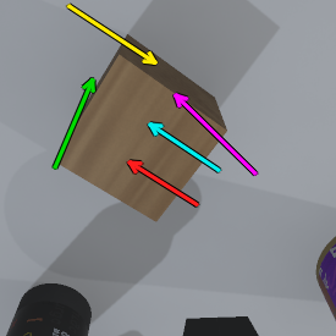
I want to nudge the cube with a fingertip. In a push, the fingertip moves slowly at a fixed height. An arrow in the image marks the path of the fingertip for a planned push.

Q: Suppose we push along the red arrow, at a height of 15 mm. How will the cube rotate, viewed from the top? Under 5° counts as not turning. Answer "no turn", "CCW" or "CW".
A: CW

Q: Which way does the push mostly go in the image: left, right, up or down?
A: left

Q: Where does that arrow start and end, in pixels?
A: From [196, 204] to [129, 162]
